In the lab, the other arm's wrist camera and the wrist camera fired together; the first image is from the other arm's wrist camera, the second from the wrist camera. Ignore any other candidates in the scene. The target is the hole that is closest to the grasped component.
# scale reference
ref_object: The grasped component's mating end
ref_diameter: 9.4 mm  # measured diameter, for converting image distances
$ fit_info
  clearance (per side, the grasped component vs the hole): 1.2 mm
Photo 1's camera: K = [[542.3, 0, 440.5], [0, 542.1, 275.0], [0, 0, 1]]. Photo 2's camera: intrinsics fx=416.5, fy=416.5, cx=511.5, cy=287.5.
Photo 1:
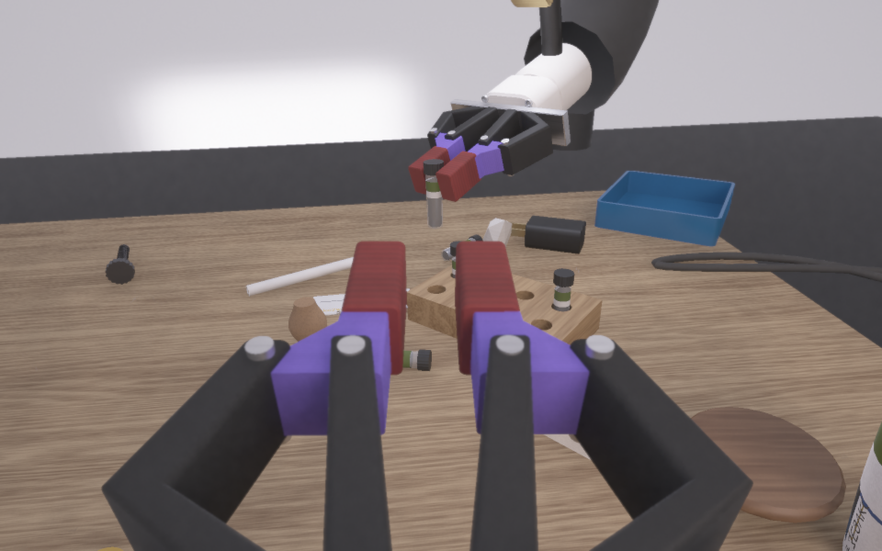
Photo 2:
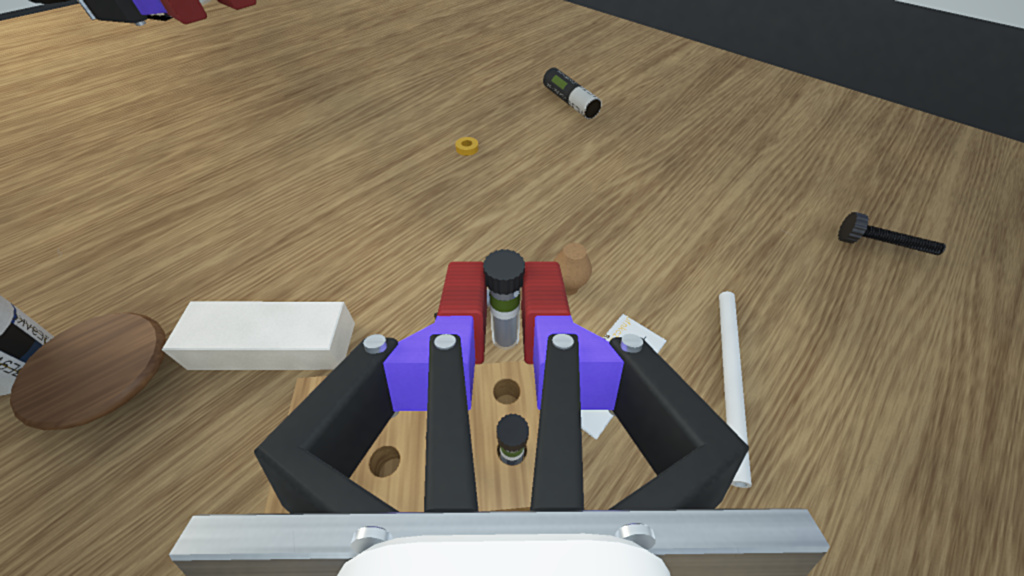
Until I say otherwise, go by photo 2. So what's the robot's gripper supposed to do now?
It's lined up and straight, so push it straight in.
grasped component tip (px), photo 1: [435, 226]
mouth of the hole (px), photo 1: [436, 289]
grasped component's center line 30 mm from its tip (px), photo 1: [433, 178]
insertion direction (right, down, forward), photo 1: [0.03, 0.89, 0.45]
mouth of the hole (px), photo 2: [506, 391]
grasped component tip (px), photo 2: [505, 339]
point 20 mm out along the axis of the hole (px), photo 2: [506, 369]
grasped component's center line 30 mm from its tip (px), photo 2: [504, 285]
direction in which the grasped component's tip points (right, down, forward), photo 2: [0.00, 0.63, 0.78]
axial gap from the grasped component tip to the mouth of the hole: 43.0 mm
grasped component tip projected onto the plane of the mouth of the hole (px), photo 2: [505, 391]
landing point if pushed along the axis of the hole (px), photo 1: [437, 289]
